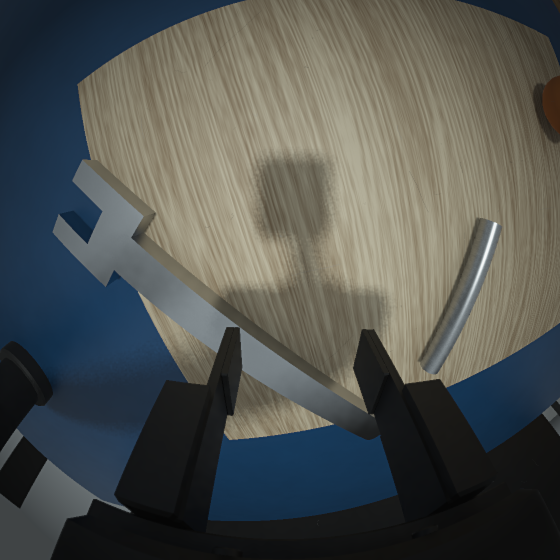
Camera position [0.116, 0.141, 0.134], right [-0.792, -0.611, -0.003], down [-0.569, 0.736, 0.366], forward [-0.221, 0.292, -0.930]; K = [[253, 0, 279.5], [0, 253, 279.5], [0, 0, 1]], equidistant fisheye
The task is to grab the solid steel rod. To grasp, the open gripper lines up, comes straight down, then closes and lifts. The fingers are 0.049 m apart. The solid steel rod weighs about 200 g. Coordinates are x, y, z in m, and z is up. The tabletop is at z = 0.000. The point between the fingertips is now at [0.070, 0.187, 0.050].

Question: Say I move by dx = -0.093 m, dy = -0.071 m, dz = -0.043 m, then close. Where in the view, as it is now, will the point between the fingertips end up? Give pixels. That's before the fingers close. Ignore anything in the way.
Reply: [462, 300]

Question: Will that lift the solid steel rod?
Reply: Yes

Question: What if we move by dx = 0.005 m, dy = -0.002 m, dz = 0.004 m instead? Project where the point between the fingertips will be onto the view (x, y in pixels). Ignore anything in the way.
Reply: [294, 348]

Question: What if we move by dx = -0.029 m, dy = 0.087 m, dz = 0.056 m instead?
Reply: [236, 533]
